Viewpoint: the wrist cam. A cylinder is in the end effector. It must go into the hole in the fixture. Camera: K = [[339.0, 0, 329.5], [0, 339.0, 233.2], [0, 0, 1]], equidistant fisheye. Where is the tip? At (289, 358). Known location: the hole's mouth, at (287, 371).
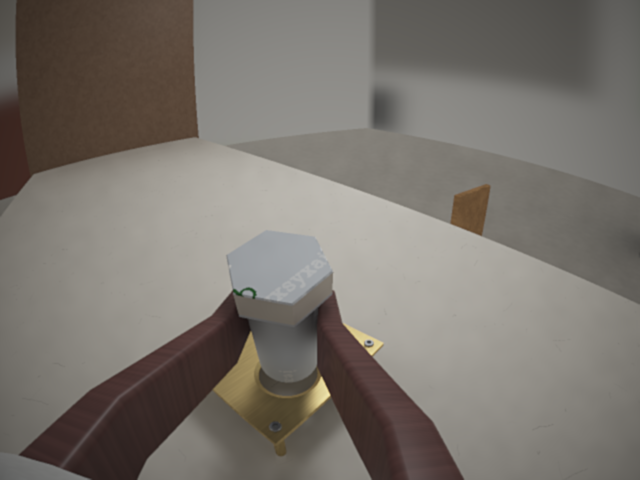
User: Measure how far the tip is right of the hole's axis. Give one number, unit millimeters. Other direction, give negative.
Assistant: 1

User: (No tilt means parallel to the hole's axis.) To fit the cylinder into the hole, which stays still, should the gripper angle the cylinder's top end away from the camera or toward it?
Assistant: Angle the top end 14 degrees away from the camera.

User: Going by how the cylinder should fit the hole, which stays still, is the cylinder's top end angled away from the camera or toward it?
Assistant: The top end is angled 14 degrees toward the camera.

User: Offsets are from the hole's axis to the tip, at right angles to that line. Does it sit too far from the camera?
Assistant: Yes.

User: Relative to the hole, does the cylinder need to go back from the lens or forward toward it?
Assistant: Forward toward the lens, 2 mm.

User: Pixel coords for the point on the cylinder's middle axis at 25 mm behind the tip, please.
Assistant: (285, 327)

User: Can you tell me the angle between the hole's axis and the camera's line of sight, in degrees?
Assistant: 42

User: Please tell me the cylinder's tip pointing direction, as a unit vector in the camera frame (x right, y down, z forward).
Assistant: [-0.03, 0.78, 0.63]

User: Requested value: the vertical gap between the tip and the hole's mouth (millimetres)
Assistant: 7

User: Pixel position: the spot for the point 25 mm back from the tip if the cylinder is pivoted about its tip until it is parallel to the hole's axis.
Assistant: (284, 316)

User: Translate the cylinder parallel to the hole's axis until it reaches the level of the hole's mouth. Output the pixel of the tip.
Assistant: (290, 367)
